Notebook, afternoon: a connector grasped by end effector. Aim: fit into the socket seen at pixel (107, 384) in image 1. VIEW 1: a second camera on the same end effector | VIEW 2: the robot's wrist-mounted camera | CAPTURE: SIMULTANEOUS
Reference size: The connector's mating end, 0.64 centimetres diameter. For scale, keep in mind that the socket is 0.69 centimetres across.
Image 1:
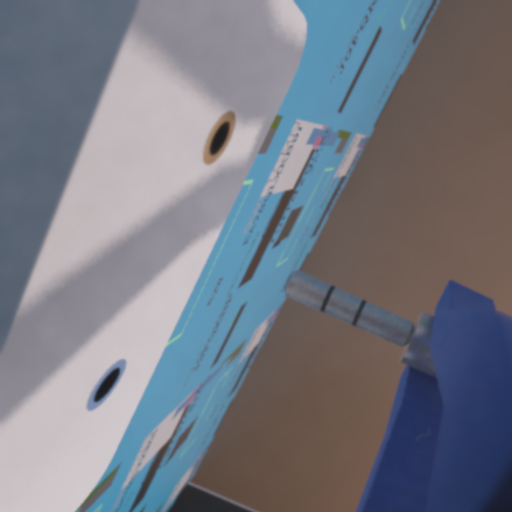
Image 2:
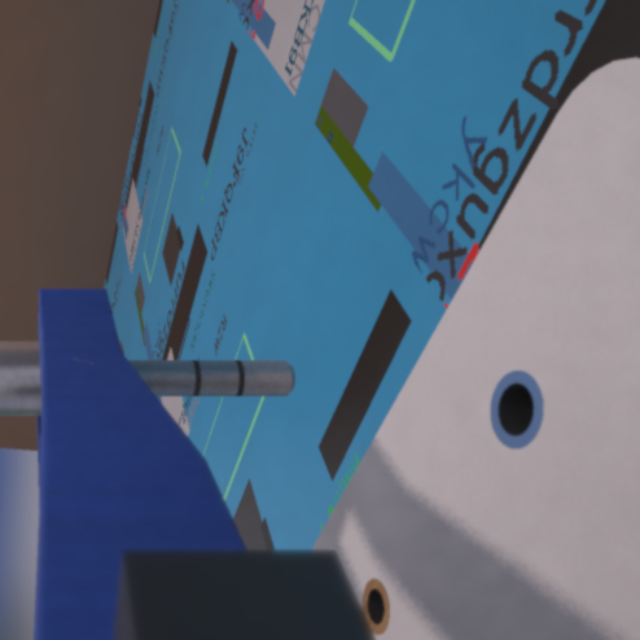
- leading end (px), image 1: [287, 281]
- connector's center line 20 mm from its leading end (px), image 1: [371, 318]
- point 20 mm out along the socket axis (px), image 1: [217, 435]
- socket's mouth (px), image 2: [515, 409]
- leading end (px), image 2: [291, 378]
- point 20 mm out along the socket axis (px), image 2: [365, 397]
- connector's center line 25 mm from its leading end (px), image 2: [148, 378]
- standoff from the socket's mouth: 14.9 mm
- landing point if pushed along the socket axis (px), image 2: [373, 385]
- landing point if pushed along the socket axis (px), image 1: [224, 246]

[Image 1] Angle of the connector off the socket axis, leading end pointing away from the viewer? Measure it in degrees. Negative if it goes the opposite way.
+3

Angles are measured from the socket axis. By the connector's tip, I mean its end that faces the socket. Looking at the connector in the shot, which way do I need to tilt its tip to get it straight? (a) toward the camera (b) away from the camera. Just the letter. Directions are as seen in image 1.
a

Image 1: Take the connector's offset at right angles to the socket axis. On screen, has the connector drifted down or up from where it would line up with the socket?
Up

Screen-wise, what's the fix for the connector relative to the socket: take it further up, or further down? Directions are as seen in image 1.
Take it further down on the screen.

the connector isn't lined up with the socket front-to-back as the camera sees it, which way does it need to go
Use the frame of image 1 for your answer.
forward, toward the camera

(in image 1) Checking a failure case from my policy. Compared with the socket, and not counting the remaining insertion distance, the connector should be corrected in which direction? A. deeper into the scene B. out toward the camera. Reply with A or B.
B

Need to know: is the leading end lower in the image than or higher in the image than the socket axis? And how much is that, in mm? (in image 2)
1.8 mm higher

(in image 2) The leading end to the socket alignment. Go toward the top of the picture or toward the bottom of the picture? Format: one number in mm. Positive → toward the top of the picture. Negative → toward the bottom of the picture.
-1.8

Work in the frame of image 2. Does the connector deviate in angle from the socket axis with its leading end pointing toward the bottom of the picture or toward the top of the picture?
up

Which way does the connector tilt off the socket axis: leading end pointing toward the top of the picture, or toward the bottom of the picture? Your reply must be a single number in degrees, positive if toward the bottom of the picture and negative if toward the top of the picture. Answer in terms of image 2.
-5
